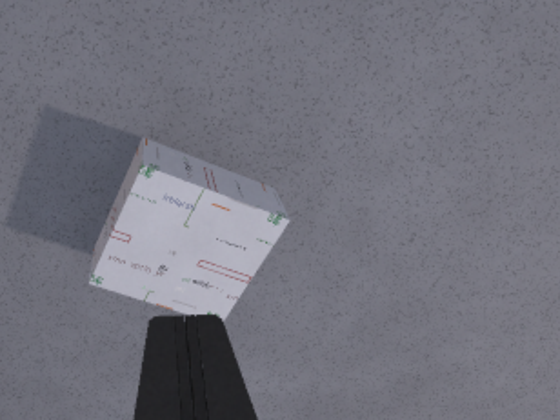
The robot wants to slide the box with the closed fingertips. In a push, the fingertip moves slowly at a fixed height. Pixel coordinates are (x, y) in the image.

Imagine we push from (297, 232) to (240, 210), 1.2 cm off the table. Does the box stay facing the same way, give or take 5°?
No.
